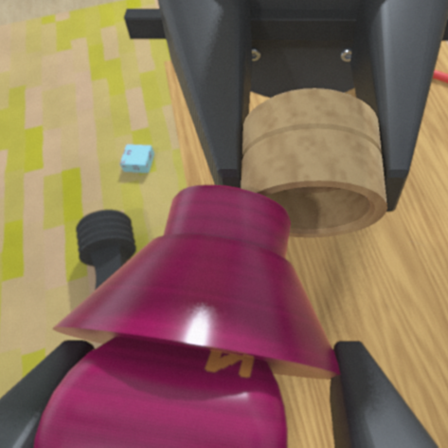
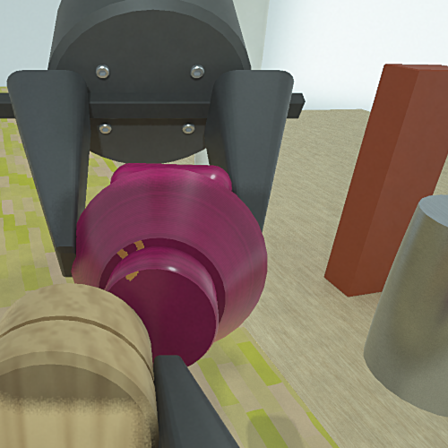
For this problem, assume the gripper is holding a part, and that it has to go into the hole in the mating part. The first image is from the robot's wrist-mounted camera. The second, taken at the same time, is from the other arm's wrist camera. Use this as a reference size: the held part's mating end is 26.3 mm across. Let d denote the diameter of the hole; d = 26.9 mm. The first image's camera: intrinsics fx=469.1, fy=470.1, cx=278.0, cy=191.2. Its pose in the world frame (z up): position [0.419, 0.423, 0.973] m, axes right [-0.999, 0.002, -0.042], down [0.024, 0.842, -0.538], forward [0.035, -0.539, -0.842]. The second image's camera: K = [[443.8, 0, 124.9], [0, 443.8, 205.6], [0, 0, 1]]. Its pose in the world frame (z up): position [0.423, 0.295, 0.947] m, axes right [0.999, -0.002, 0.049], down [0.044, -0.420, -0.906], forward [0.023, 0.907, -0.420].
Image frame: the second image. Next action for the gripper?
Tilt the part's rear end 8° left, pivoting on its tip. Move the part 18 mm left and 8 mm farther from the camera. Then push it straight in.
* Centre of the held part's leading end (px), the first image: (232, 209)
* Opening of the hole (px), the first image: (312, 213)
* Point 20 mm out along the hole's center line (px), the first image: (315, 298)
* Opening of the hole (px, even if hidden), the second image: (72, 355)
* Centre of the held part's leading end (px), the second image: (156, 322)
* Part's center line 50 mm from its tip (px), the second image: (169, 241)
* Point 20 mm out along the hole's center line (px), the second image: (80, 307)
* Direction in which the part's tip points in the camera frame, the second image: [-0.15, 0.27, -0.95]
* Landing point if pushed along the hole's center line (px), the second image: (157, 327)
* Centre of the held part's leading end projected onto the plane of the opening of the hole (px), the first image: (233, 201)
